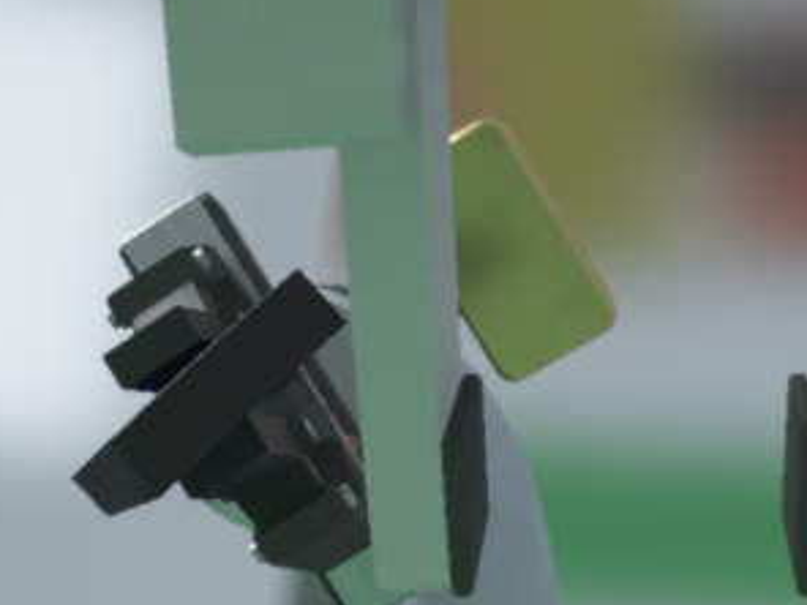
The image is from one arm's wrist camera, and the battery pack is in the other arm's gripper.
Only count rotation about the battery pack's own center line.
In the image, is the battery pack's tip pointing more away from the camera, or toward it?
Toward

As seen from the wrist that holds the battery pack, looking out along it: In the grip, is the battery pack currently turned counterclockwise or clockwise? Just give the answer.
Clockwise

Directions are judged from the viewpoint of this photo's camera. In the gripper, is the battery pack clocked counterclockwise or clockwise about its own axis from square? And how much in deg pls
Counterclockwise, 12°

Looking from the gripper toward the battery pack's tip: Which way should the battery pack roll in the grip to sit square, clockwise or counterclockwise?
Counterclockwise
